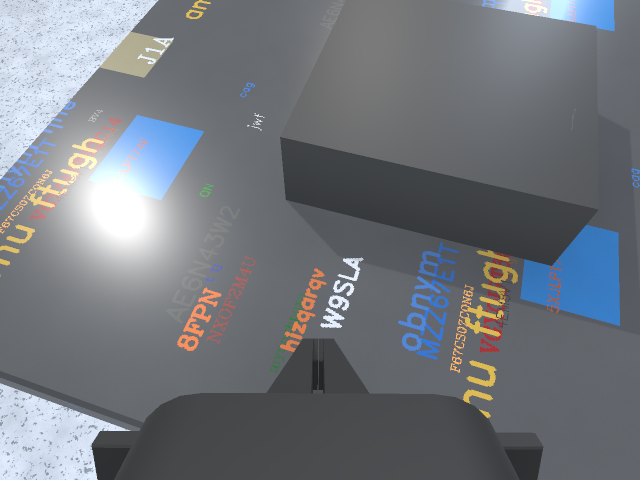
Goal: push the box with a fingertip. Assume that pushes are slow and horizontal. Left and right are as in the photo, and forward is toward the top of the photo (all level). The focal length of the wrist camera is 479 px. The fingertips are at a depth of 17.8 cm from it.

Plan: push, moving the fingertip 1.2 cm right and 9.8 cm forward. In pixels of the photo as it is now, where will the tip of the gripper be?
(343, 154)

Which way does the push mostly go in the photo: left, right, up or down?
up

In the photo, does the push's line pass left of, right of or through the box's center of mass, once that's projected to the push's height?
Left of it

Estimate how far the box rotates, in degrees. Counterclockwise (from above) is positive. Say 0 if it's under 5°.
-16
